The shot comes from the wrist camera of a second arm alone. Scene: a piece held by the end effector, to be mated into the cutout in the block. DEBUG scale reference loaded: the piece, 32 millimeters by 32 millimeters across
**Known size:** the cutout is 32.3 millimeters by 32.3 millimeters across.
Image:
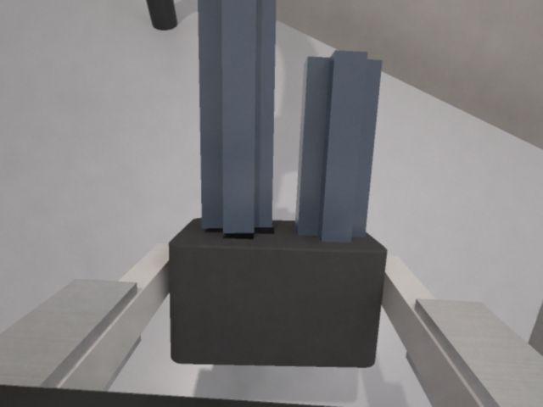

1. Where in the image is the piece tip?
(236,224)
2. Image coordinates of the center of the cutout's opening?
(240,229)
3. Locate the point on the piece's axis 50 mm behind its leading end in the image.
(236,116)
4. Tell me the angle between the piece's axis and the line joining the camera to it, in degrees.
77°
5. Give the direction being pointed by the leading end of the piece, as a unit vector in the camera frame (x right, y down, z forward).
[-0.02, 0.99, 0.15]
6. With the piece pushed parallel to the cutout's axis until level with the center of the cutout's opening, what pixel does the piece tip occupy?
(236,230)
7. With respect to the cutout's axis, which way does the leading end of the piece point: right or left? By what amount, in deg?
Right, 1°
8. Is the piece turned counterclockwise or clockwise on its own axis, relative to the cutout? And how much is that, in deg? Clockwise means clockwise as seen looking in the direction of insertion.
Counterclockwise, 8°
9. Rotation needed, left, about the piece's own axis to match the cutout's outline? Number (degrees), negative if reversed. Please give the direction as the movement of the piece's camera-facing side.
8
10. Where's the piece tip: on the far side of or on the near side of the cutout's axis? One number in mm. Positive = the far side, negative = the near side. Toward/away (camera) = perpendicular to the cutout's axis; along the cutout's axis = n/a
-1.7
